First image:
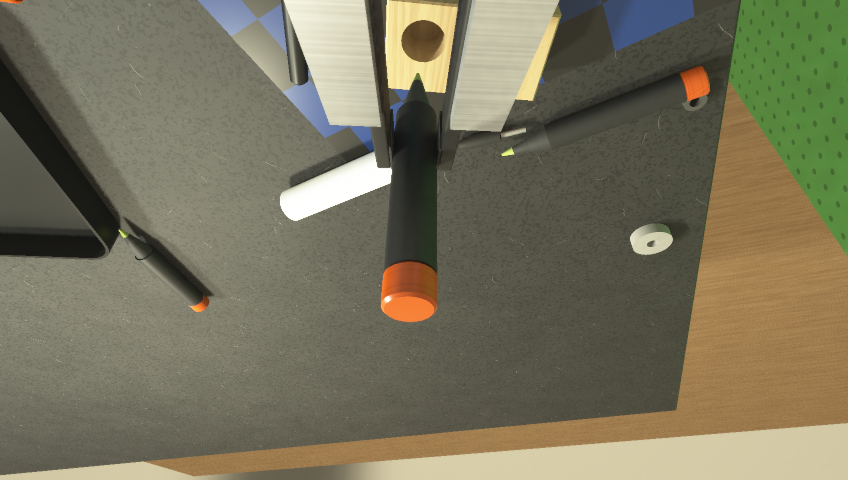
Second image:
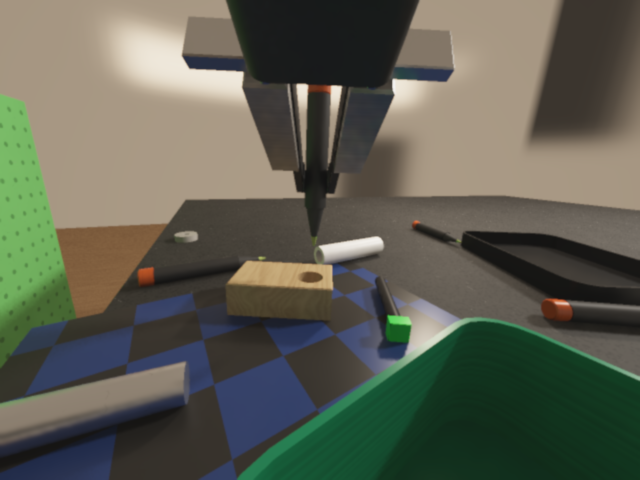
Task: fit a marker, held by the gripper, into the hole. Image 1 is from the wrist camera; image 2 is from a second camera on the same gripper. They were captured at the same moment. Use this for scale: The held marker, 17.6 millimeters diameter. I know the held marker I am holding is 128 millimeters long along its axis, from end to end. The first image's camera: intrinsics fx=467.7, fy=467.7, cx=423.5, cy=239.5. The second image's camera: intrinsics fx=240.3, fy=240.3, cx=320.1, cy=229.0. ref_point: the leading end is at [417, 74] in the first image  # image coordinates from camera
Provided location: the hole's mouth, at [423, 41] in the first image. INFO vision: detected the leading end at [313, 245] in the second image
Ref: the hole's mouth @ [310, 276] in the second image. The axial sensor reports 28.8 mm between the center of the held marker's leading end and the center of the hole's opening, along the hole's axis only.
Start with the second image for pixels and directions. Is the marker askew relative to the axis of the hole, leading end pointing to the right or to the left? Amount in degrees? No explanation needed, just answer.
0 degrees
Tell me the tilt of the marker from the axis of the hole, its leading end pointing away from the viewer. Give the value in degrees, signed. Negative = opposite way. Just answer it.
0
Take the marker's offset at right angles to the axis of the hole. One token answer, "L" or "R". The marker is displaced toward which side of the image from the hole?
R
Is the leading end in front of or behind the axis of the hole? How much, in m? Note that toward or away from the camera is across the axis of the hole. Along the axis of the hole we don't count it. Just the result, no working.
behind, 0.0005 m
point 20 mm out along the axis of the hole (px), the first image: [422, 63]
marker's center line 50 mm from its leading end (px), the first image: [415, 143]
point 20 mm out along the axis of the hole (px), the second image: [310, 255]
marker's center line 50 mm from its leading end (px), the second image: [315, 185]
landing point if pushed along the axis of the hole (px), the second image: [312, 276]
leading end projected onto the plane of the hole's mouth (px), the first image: [418, 42]
